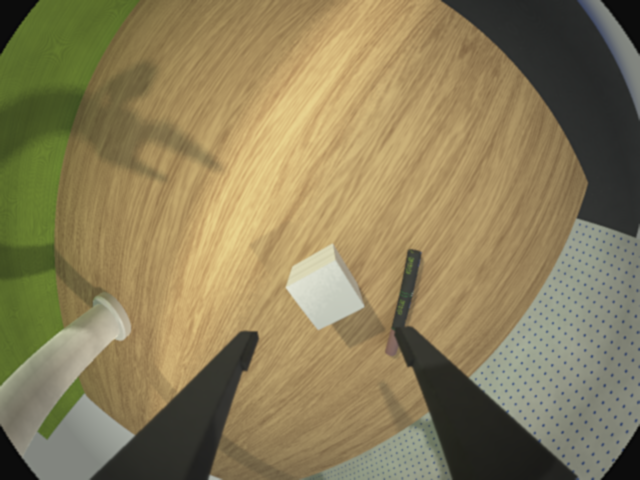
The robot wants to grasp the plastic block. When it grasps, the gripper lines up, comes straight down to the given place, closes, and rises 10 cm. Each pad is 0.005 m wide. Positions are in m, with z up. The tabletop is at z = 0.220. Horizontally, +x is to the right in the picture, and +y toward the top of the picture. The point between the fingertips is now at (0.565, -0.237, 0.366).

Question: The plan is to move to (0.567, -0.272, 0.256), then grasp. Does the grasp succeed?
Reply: Yes

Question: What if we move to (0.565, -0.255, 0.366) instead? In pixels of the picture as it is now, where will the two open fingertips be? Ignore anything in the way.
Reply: (263, 361) and (388, 358)

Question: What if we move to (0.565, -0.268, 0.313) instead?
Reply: (281, 323) and (368, 320)
